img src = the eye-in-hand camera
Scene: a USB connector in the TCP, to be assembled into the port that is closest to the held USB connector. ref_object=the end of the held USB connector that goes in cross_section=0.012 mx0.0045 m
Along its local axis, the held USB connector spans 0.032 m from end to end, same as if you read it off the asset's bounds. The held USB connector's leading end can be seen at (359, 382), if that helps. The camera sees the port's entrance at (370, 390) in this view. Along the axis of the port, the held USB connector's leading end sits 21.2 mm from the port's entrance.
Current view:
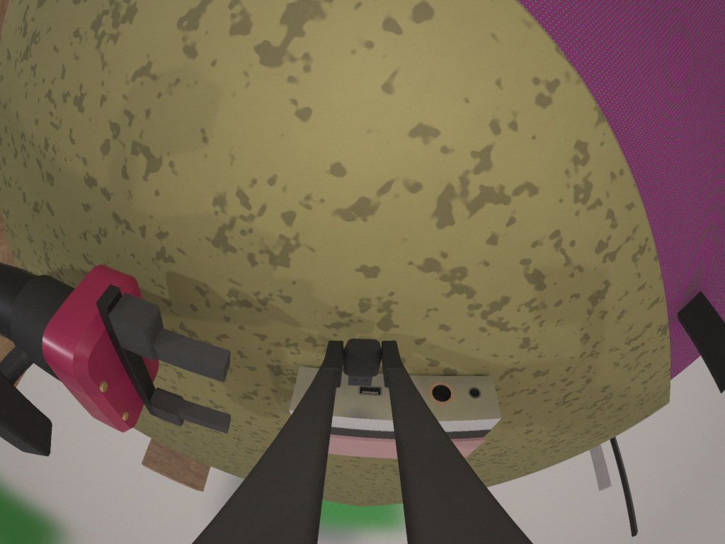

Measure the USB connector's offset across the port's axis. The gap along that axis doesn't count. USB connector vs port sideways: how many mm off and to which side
6.3 mm, left

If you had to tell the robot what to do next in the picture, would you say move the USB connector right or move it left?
I'd say move it right.

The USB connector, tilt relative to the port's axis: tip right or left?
Left

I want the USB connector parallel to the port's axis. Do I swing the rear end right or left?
Left

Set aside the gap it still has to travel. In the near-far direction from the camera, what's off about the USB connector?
It's too near the camera.
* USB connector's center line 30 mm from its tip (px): (363, 347)
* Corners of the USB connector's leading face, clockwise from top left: (348, 378), (370, 379), (371, 386), (347, 385)
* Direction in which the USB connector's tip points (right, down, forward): [-0.06, 0.80, 0.60]
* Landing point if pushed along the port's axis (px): (358, 400)
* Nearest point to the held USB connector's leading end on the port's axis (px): (372, 372)
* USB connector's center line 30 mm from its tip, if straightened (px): (361, 348)
